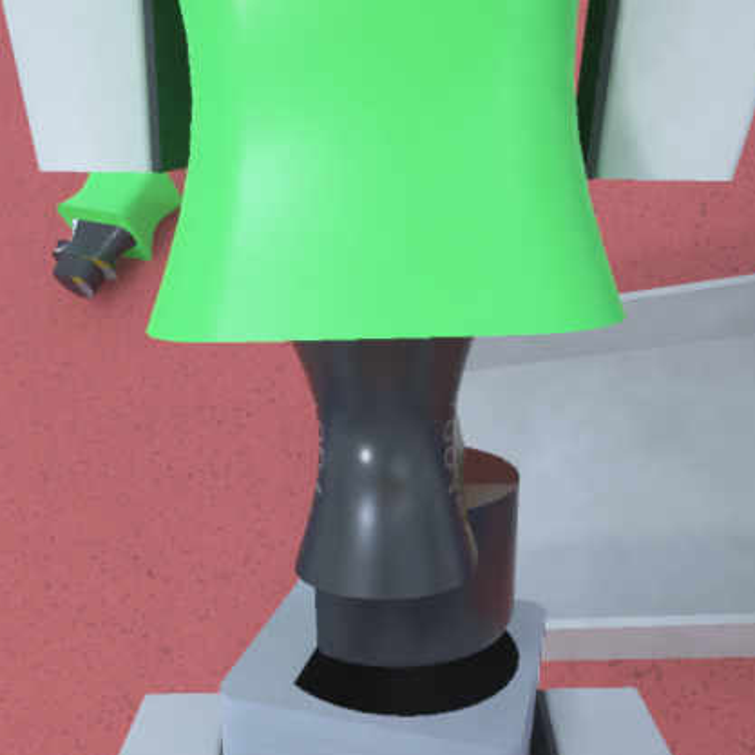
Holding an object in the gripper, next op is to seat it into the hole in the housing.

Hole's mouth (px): [394, 645]
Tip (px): [395, 612]
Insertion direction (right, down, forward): [0.01, 0.91, 0.41]
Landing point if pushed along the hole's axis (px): [394, 644]
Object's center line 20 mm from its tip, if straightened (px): [405, 379]
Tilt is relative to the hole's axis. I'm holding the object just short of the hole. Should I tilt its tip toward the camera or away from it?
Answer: Away from the camera.
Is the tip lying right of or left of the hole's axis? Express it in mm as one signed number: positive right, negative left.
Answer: 0.0
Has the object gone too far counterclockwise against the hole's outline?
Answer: Yes
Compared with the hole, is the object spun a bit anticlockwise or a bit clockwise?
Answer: anticlockwise
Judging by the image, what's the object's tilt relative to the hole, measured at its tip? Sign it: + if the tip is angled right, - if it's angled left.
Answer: 3°
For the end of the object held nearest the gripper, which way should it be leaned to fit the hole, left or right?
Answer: right
